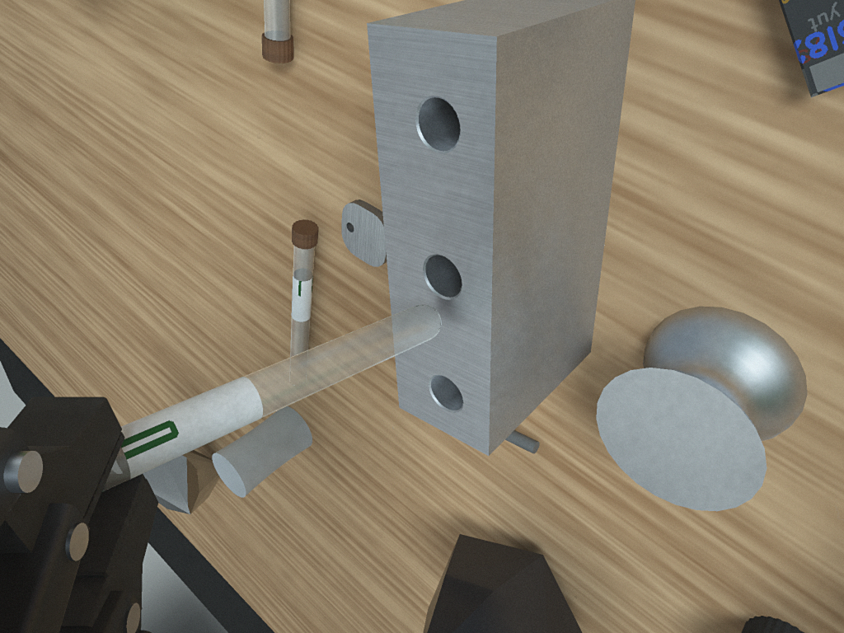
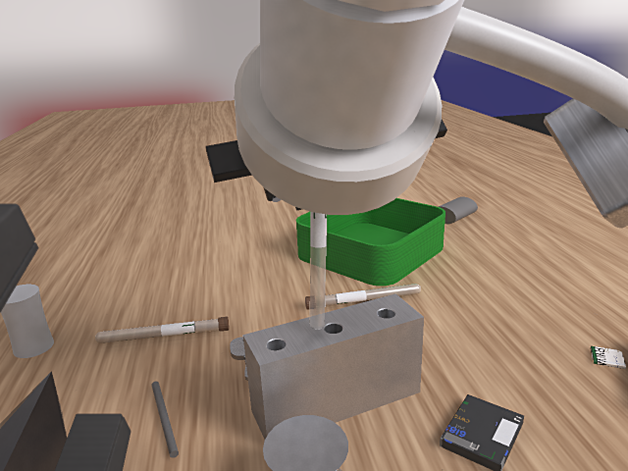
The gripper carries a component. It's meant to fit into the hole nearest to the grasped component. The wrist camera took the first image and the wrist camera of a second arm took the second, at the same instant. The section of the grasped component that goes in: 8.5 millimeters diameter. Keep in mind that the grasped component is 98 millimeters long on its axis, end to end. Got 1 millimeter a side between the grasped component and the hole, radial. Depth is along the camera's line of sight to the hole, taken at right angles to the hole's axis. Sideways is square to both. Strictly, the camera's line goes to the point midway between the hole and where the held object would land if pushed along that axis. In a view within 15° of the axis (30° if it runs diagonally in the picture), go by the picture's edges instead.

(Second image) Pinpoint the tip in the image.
[317, 329]
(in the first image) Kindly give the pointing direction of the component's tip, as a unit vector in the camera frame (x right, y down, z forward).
[0.73, -0.31, 0.61]
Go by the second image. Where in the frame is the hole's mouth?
[333, 328]
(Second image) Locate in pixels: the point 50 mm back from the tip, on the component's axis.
[318, 242]
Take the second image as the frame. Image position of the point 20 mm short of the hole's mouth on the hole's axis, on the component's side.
[332, 297]
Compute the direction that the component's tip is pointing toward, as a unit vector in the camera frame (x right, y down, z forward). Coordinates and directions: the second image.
[-0.01, 0.97, 0.25]
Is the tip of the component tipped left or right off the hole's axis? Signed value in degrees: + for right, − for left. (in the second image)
-3
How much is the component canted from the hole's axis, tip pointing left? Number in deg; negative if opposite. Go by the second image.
+3
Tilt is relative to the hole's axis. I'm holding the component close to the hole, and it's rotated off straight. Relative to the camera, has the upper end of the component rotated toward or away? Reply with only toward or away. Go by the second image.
away
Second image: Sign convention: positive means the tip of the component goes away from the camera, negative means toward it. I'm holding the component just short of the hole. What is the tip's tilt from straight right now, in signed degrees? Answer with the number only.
-9
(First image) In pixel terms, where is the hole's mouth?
[442, 277]
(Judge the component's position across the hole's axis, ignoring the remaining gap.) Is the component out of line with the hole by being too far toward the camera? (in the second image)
Yes
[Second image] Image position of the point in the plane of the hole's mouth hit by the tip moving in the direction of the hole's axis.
[317, 332]
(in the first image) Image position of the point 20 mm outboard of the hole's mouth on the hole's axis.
[382, 317]
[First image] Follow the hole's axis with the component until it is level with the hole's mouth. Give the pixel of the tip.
[441, 313]
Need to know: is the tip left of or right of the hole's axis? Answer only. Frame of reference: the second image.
Left
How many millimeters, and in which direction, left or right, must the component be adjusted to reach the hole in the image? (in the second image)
9.3 mm, right
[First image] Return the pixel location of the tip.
[435, 317]
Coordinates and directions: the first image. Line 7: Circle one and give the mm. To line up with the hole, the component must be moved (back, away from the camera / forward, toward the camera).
Forward, toward the camera, 7.3 mm
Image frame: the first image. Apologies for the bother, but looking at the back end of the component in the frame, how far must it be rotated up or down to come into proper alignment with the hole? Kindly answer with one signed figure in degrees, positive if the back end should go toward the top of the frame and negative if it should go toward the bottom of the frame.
-9°
